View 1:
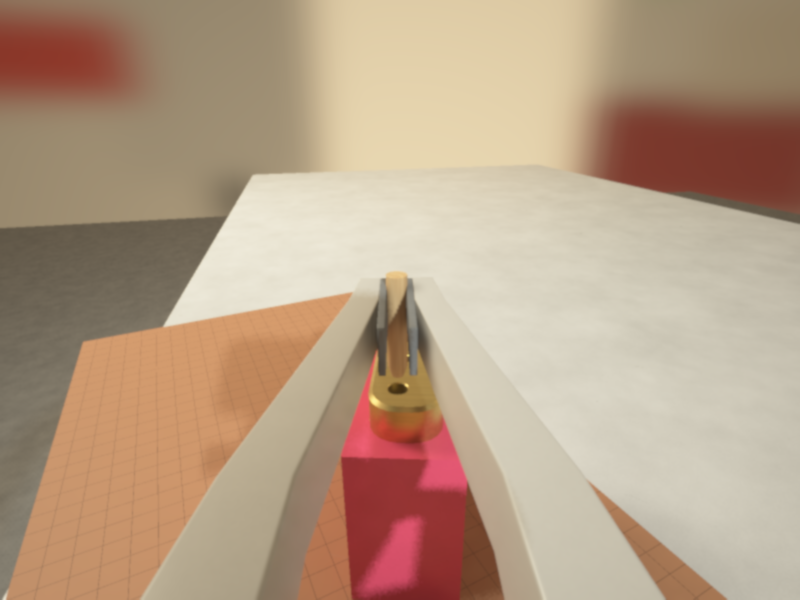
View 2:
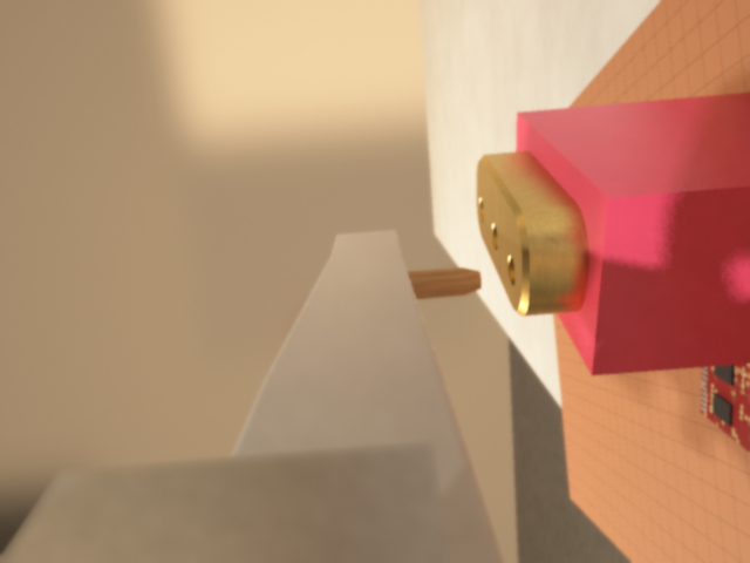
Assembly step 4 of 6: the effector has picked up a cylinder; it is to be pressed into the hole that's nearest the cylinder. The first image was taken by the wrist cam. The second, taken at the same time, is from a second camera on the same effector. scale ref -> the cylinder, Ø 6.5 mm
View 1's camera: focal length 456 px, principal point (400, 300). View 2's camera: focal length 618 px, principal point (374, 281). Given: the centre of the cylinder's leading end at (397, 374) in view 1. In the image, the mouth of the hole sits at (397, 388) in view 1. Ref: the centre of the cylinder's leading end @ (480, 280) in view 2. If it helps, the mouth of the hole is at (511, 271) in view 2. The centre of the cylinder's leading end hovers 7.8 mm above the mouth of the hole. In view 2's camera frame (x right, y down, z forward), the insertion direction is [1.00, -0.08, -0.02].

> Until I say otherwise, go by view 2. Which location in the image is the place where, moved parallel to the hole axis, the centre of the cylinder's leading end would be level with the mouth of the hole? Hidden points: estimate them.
(515, 277)
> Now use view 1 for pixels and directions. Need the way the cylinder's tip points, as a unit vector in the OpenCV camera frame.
[0.01, 0.92, 0.39]
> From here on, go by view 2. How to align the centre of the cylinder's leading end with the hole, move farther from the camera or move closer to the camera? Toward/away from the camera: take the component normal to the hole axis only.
Farther
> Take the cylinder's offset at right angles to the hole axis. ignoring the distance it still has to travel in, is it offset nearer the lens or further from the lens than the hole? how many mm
nearer the lens, 3.4 mm
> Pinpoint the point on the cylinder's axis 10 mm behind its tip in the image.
(435, 283)
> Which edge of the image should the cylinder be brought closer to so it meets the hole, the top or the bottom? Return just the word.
top
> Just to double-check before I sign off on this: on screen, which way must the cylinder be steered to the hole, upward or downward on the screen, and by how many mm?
Upward, 1.4 mm
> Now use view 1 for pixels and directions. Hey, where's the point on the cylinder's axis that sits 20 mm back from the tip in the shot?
(397, 319)
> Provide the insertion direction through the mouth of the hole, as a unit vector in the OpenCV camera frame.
[0.01, 0.92, 0.39]
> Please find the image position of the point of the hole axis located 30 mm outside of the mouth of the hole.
(396, 308)
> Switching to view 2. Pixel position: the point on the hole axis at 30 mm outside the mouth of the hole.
(381, 281)
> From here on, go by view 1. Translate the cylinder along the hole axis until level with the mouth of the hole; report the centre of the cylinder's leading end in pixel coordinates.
(398, 394)
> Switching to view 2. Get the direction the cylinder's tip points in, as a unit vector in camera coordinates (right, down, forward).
[1.00, -0.08, -0.02]
